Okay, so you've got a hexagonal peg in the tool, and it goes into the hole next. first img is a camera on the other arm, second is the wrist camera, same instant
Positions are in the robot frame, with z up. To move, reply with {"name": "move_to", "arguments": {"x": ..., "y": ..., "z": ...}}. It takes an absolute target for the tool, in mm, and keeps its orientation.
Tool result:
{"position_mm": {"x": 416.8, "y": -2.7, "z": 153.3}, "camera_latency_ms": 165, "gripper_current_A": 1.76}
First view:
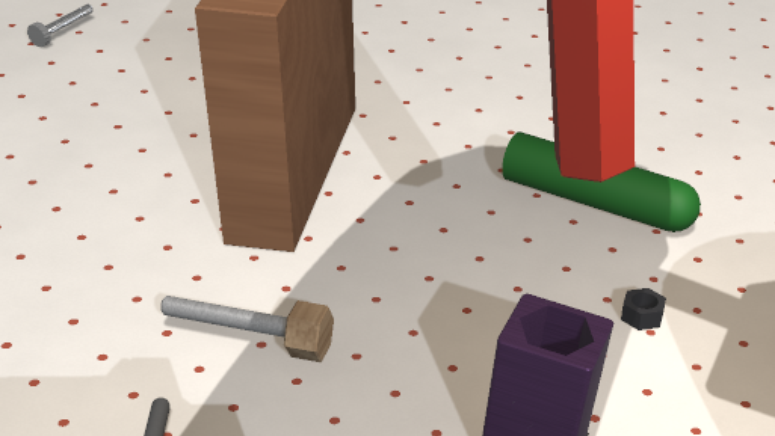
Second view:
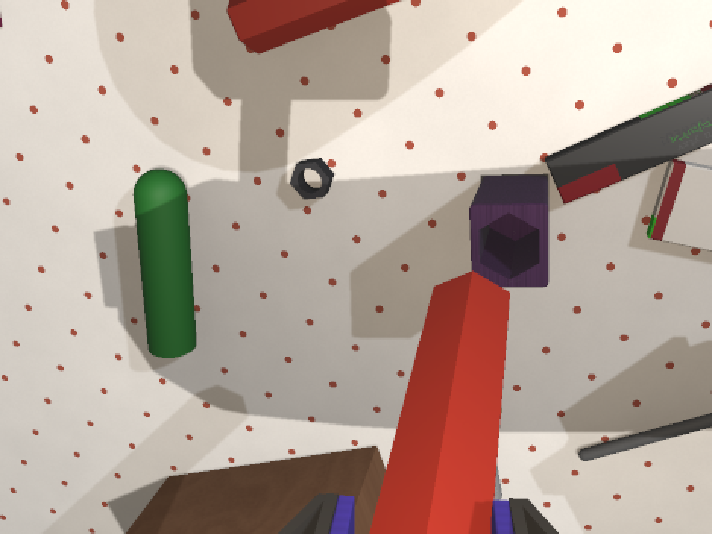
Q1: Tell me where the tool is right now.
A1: {"x": 416.8, "y": -2.7, "z": 153.3}
